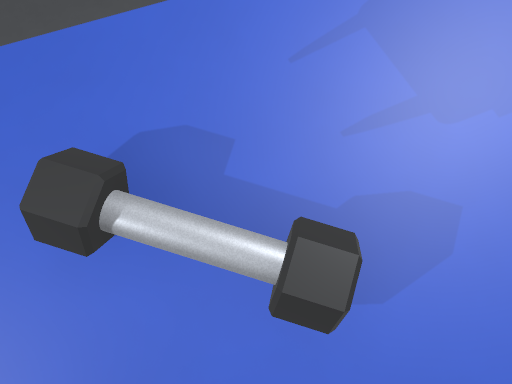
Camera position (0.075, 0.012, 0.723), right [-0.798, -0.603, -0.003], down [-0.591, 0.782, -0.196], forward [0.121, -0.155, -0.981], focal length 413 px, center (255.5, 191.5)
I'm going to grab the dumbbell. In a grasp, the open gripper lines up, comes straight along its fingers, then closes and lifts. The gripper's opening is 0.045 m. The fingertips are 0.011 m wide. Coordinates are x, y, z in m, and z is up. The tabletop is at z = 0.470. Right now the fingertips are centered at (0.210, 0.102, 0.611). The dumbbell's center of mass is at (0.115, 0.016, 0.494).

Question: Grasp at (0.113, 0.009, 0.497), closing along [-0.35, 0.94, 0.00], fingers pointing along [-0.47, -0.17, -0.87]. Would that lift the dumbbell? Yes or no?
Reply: Yes
